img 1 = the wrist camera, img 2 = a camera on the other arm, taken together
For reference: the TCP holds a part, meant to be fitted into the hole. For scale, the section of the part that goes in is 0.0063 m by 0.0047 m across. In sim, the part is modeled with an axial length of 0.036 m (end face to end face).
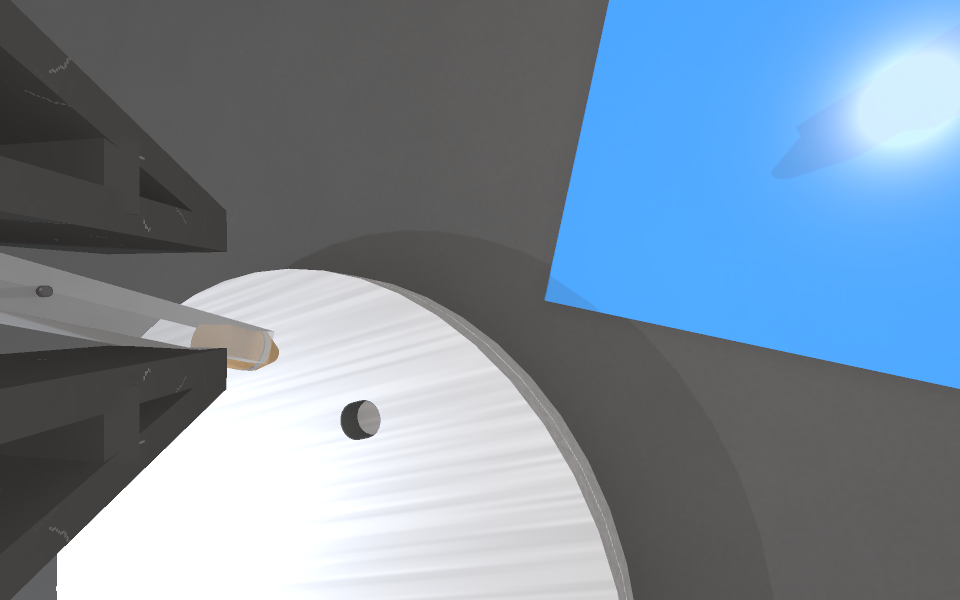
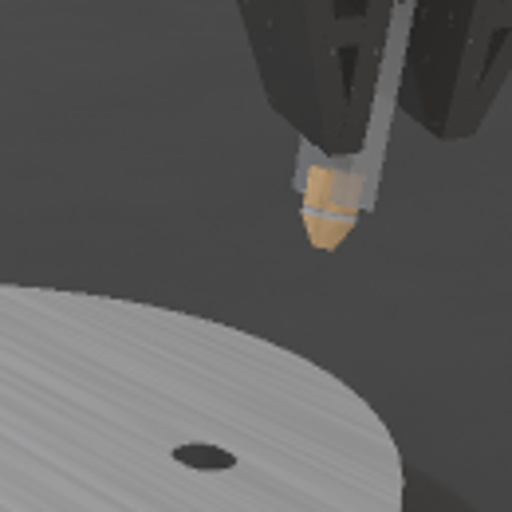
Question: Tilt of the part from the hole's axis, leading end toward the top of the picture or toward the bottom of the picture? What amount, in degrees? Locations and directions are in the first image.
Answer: down, 13°
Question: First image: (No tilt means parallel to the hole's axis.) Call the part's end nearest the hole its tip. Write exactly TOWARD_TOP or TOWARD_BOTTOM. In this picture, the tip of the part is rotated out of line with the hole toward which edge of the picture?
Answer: TOWARD_BOTTOM
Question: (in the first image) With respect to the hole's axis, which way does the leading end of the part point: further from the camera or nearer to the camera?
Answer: nearer
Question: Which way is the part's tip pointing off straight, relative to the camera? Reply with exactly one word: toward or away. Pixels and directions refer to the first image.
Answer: toward
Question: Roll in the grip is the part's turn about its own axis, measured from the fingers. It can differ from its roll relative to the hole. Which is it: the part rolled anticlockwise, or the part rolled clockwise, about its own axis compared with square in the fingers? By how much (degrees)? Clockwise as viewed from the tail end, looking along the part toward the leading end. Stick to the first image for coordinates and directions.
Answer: anticlockwise, 1°
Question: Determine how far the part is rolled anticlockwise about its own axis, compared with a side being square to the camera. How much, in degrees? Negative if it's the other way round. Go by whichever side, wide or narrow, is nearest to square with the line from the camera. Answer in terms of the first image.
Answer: 7
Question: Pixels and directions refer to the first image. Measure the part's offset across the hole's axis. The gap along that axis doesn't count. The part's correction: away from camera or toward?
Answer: Away from the camera.
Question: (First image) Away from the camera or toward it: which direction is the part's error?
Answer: Toward the camera.
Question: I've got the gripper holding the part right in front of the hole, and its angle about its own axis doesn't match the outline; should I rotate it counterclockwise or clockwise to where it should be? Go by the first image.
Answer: Rotate it 15° counterclockwise.
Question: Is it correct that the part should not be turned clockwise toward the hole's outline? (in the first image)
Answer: Yes
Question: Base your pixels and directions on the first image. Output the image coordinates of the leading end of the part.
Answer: (271, 354)
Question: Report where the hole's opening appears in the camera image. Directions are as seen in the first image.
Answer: (360, 420)
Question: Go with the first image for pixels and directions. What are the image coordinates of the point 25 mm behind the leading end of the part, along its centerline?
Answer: (9, 294)
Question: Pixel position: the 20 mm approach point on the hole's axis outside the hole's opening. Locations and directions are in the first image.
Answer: (262, 444)
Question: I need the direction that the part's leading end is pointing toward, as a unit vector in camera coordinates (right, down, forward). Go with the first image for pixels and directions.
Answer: [0.45, 0.27, 0.85]
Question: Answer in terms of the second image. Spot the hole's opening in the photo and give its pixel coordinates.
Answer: (204, 457)
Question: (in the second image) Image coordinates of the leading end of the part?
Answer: (322, 247)
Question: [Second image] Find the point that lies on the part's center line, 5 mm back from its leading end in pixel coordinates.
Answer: (331, 198)
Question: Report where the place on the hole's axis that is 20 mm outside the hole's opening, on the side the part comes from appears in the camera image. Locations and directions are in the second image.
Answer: (209, 272)
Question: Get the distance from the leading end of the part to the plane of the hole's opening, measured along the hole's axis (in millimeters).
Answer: 22.5 mm
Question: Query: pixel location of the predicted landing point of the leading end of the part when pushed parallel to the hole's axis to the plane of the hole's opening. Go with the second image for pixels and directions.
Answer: (312, 453)
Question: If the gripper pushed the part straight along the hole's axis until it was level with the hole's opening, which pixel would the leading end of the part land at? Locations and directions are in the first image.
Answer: (379, 349)
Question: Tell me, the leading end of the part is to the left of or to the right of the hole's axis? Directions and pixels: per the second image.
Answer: right
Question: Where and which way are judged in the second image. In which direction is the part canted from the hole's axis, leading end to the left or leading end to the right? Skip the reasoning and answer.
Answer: left
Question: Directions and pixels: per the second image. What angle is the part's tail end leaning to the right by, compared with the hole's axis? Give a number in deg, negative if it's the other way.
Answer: 8
